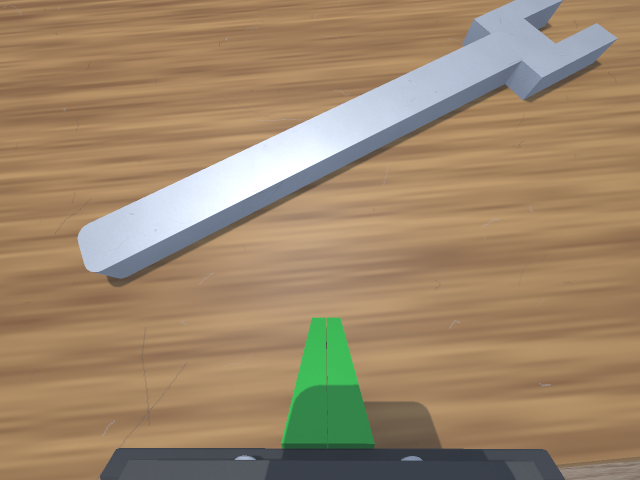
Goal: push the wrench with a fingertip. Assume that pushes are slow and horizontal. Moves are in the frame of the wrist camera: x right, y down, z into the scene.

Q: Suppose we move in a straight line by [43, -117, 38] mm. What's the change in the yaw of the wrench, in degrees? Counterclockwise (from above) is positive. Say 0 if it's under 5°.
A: 0

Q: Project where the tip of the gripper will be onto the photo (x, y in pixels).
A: [403, 88]
